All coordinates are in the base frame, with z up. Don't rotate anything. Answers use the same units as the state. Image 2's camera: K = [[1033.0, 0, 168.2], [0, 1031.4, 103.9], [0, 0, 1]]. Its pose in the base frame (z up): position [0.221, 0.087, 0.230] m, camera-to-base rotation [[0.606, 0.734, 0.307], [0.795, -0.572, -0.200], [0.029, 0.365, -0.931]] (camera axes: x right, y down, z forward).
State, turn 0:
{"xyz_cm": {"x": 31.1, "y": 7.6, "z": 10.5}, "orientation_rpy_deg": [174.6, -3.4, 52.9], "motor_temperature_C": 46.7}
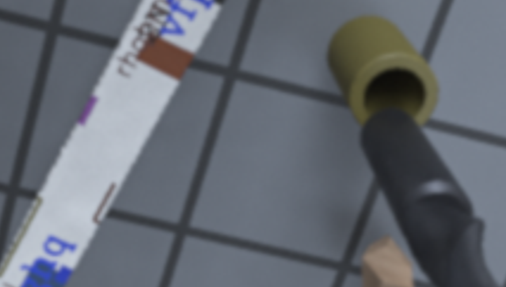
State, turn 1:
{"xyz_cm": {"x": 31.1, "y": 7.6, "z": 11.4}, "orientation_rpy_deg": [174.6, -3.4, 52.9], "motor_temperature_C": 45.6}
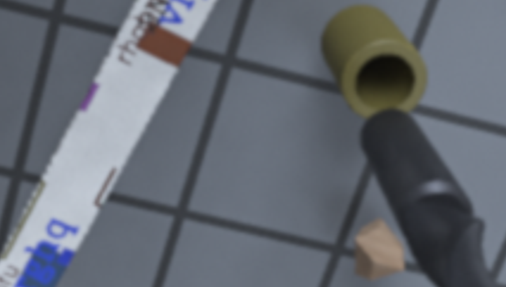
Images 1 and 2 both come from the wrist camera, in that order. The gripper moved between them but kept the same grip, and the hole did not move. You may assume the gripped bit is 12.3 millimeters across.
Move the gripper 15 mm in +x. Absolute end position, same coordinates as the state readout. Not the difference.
{"x": 32.6, "y": 7.6, "z": 11.4}
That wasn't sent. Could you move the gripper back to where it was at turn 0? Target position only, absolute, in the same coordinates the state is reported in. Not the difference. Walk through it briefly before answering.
Now at {"x": 31.1, "y": 7.6, "z": 11.4}
Move by {"x": 0.0, "y": 0.0, "z": -0.9}
x: 31.1 + 0.0 = 31.1
y: 7.6 + 0.0 = 7.6
z: 11.4 - 0.9 = 10.5
Answer: {"x": 31.1, "y": 7.6, "z": 10.5}
